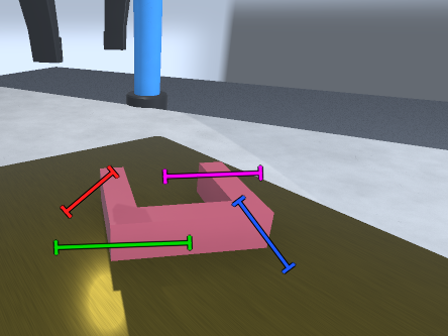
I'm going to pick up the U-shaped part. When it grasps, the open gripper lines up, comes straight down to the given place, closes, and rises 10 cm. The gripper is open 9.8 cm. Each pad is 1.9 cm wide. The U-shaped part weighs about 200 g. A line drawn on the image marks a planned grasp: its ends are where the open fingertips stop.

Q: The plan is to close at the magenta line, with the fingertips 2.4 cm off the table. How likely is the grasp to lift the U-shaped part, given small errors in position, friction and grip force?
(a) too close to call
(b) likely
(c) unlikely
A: b
